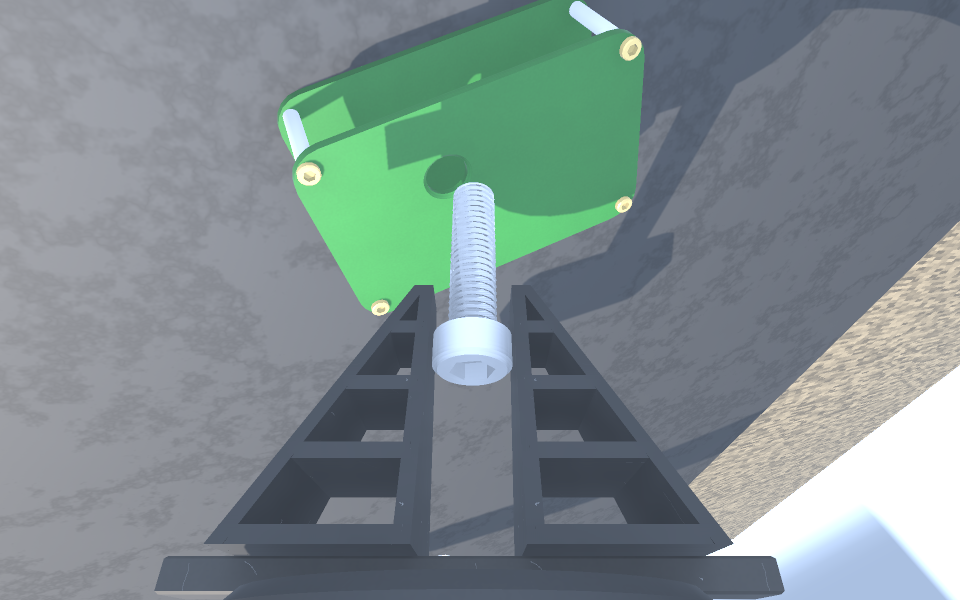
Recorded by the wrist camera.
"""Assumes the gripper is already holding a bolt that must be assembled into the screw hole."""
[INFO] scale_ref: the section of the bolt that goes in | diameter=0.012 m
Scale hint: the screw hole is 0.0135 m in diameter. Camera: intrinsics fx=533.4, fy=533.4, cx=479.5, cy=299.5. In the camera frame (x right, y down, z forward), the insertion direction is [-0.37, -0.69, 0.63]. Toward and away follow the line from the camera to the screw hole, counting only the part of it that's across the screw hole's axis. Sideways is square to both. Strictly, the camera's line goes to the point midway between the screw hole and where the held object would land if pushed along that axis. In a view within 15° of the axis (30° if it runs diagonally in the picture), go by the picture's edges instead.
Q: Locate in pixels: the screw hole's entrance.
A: (448, 177)
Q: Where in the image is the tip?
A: (473, 196)
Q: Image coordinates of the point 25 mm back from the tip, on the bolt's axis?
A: (473, 266)
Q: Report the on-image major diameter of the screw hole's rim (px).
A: 44
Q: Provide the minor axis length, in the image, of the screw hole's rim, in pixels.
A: 35
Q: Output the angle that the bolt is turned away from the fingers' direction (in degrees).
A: 0.0
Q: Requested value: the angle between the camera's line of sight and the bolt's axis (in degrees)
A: 45.6
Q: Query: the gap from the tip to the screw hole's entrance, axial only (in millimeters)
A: 16.0
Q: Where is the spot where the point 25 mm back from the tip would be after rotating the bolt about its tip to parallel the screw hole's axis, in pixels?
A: (508, 251)
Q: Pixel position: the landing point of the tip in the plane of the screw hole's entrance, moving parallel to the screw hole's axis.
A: (454, 166)
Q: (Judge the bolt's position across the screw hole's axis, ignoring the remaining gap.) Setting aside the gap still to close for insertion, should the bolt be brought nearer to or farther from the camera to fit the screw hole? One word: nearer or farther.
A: farther
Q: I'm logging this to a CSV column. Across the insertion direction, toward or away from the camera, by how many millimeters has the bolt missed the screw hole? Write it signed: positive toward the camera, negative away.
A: 2.1
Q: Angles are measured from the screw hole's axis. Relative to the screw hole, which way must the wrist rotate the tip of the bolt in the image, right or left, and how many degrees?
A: Left, 23.2 degrees
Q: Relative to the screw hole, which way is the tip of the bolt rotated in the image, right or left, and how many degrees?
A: Right, 23.2 degrees
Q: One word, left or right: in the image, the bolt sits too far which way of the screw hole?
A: right
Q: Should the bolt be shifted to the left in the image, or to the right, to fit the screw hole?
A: It should be shifted to the left.
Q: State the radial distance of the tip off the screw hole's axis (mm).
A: 4.0
